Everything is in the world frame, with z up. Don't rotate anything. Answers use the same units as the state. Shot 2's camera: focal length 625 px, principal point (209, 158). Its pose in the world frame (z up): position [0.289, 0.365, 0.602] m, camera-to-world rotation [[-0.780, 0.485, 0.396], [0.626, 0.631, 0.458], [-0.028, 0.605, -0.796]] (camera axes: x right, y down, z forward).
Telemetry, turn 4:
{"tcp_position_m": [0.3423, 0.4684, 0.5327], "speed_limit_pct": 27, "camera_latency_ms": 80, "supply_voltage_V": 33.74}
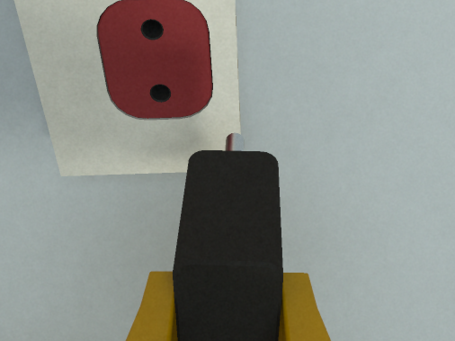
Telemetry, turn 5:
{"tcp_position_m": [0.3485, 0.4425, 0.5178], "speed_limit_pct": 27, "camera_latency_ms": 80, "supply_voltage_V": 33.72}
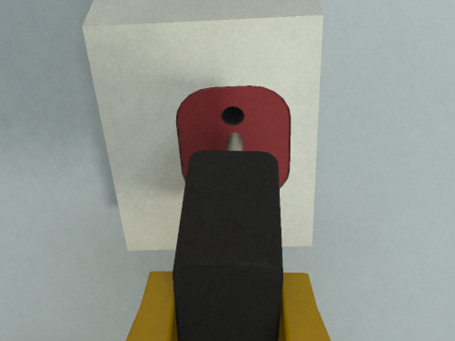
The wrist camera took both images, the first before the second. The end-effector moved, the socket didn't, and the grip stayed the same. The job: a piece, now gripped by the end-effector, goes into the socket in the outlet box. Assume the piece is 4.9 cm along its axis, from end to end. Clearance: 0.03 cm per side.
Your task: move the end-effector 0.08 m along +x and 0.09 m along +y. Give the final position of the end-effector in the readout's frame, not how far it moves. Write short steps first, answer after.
Now at [0.3485, 0.4425, 0.5178]
Move by [0.0800, 0.0900, 0.0000]
x: 0.3485 + 0.0800 = 0.4285
y: 0.4425 + 0.0900 = 0.5325
z: 0.5178 + 0.0000 = 0.5178
So: [0.4285, 0.5325, 0.5178]
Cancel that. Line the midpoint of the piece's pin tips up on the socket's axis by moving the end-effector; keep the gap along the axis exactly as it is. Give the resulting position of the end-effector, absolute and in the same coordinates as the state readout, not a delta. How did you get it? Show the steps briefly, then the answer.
Now at [0.3485, 0.4425, 0.5178]
Move by [-0.0002, -0.0003, 0.0000]
x: 0.3485 - 0.0002 = 0.3483
y: 0.4425 - 0.0003 = 0.4422
z: 0.5178 + 0.0000 = 0.5178
So: [0.3483, 0.4422, 0.5178]
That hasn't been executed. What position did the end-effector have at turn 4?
[0.3423, 0.4684, 0.5327]
